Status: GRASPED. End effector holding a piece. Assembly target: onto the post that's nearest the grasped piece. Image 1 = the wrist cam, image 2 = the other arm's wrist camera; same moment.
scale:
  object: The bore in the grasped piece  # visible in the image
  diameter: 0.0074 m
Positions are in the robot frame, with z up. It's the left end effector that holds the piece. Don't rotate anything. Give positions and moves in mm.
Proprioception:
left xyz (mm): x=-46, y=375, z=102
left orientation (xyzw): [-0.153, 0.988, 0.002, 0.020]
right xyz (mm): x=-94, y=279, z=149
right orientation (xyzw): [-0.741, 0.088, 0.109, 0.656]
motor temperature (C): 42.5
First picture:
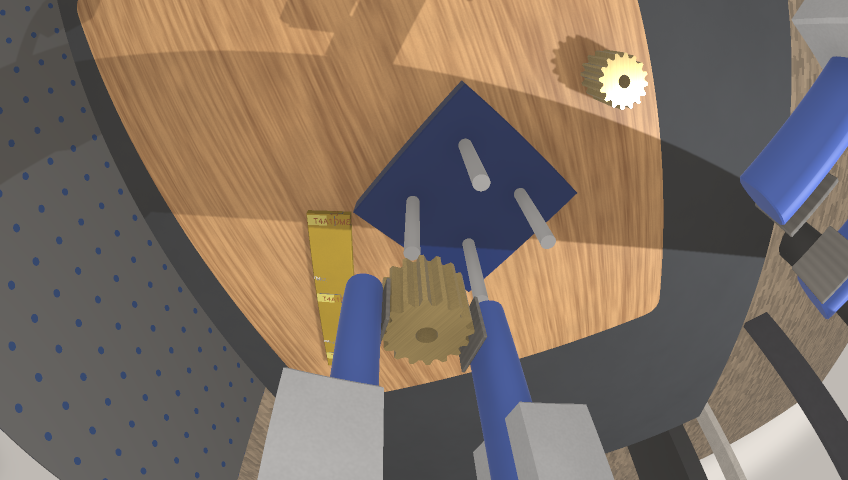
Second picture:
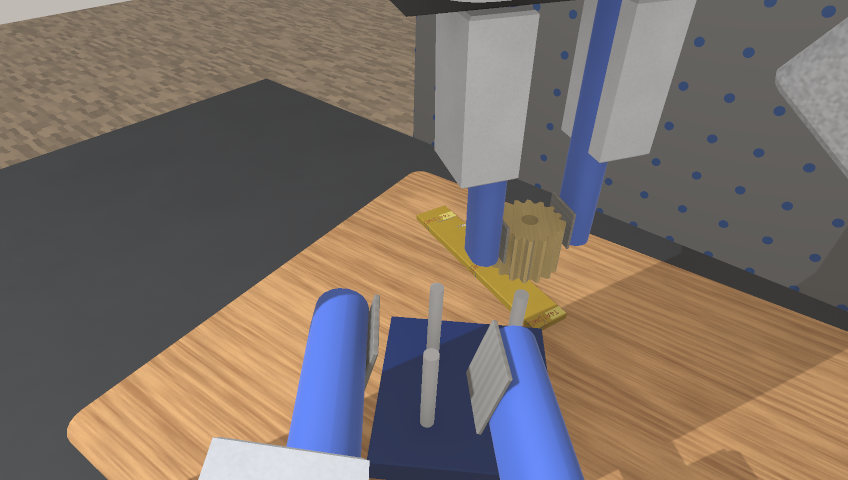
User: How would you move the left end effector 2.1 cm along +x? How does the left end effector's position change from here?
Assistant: x=21, y=0, z=0

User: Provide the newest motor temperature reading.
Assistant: 42.5 C

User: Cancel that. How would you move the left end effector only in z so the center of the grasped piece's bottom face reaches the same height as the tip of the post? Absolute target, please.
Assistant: x=-46, y=375, z=78
